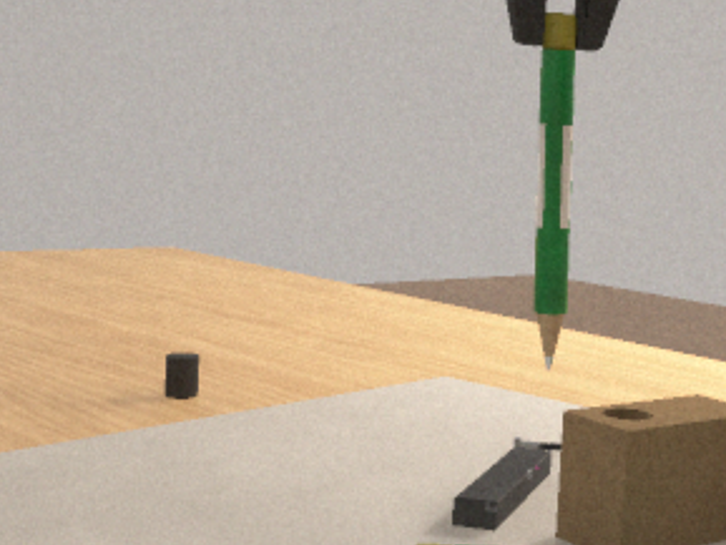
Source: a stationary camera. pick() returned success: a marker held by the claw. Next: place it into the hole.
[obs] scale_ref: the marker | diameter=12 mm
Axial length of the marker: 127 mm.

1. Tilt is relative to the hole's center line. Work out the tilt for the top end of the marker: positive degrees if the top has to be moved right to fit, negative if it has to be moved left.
+2°
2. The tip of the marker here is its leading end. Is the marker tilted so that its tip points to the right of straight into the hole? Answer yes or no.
yes
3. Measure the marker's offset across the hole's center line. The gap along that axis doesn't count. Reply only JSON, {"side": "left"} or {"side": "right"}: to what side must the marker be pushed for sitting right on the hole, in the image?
{"side": "right"}
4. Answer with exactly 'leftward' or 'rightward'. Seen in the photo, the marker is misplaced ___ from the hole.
leftward
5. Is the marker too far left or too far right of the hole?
left
